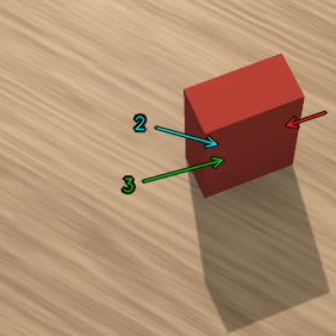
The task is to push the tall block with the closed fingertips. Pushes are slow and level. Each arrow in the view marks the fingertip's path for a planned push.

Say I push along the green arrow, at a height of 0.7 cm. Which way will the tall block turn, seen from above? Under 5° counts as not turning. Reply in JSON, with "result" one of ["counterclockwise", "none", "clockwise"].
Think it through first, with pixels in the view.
The push goes from [143, 181] to [222, 160].
In the view, it goes mostly right.
The center of mass is at [241, 129]. Projected to the push's height, it's at [239, 155].
The push's line passes through the center of mass.
Pushing right, through the center of mass, slides it with almost no turn.
Answer: {"result": "none"}
